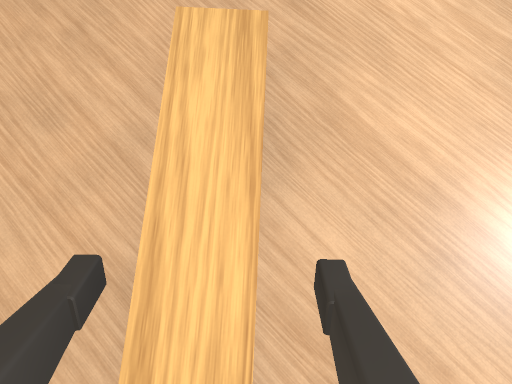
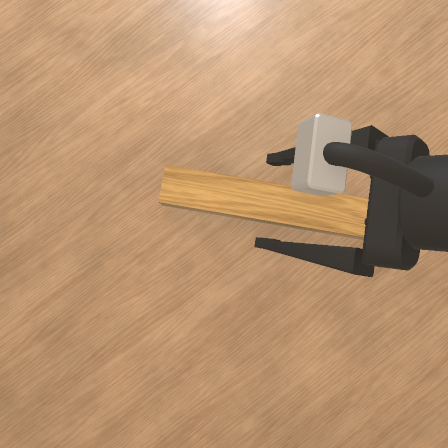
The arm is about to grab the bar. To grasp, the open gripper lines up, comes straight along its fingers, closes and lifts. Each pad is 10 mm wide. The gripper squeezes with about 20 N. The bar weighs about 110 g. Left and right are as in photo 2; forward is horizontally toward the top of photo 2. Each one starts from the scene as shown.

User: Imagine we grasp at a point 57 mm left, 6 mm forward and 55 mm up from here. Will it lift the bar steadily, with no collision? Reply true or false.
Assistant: false

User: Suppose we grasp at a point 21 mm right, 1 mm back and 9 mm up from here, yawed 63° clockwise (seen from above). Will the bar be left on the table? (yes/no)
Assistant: yes

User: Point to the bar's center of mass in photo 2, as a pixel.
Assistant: [266, 203]

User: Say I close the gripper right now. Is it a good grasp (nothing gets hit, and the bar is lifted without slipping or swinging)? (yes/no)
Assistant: yes

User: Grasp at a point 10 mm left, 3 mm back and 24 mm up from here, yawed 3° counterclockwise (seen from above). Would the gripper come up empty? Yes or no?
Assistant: Yes

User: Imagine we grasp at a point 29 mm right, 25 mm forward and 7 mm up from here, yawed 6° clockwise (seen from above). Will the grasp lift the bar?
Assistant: No
